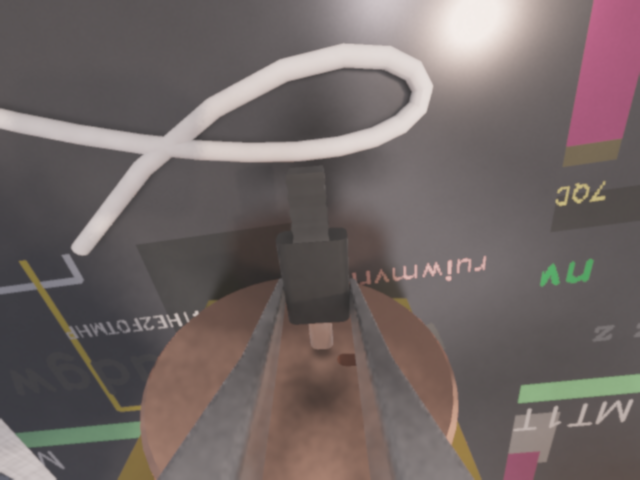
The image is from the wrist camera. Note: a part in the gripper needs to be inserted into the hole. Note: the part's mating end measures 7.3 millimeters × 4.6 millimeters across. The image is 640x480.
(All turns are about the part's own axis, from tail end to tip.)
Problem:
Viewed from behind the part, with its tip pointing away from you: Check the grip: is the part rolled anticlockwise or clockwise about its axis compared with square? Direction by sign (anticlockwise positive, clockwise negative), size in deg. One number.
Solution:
0
